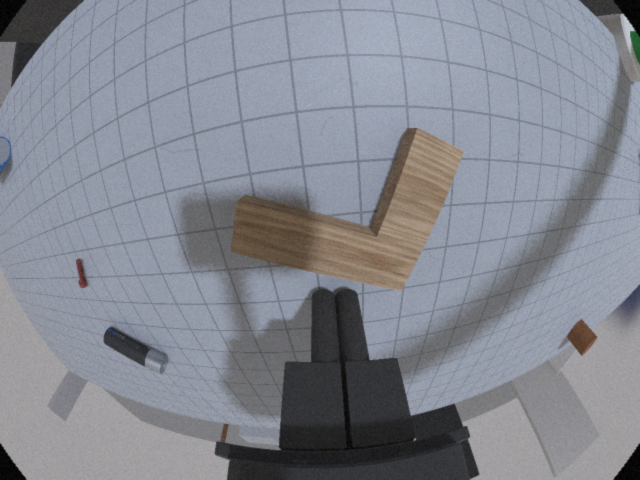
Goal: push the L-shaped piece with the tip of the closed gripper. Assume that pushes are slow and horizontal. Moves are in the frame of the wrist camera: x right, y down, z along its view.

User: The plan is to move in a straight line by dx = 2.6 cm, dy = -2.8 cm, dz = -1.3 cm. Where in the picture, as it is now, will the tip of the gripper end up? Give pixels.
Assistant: [385, 251]

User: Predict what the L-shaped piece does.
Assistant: It slides, and turns counterclockwise by about 20° (seen from above).
